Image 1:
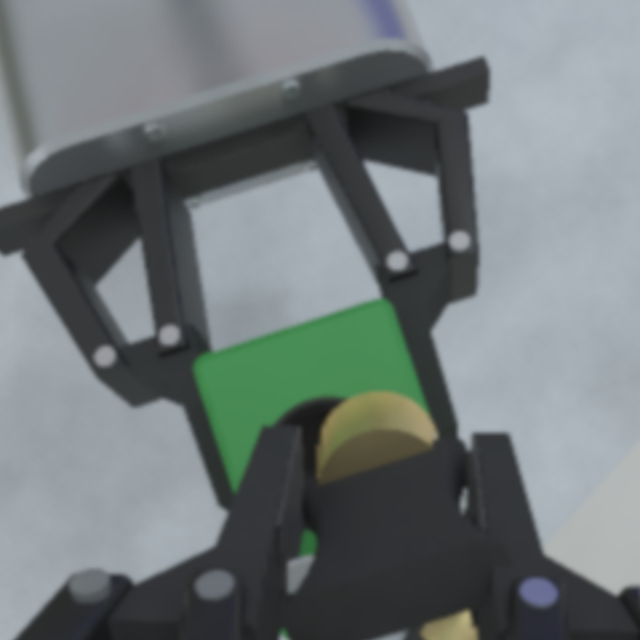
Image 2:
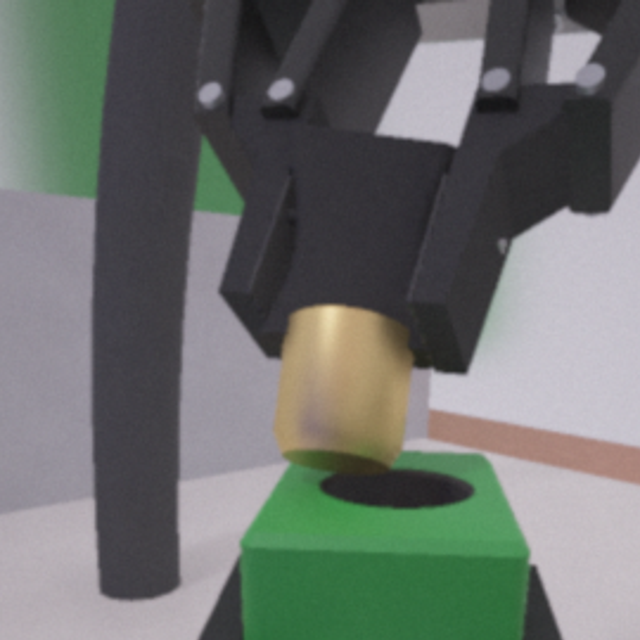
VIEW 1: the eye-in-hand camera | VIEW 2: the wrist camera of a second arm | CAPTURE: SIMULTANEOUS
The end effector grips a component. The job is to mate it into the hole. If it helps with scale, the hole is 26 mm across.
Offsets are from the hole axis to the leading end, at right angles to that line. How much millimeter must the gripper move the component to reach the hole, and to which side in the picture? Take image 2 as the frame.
11 mm to the right
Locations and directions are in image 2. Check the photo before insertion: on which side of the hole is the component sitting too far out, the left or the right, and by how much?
The left, 11 mm
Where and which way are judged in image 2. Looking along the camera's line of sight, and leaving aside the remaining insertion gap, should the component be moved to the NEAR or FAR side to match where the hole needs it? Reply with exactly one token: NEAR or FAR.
FAR
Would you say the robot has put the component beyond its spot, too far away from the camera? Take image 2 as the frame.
No
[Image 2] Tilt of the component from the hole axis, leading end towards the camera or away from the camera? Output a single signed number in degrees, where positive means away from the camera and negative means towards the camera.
-25
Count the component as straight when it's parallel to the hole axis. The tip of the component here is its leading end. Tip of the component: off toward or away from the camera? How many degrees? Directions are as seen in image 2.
Toward, 25°
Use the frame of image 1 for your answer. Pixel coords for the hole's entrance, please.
(329, 465)
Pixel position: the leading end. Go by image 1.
(377, 440)
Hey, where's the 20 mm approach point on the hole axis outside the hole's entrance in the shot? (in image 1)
(320, 461)
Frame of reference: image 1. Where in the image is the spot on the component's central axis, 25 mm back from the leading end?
(385, 495)
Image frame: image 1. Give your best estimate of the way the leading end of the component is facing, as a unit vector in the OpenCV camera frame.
[-0.10, -0.39, 0.92]
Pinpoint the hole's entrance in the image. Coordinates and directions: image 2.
(397, 486)
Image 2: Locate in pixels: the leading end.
(335, 462)
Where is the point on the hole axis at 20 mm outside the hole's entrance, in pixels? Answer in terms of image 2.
(401, 371)
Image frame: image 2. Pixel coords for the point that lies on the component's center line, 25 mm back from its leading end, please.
(352, 324)
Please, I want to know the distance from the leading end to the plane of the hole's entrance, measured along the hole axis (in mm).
4
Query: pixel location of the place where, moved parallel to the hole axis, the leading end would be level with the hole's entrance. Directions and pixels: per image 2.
(335, 486)
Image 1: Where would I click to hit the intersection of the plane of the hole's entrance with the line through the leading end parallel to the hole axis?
(378, 441)
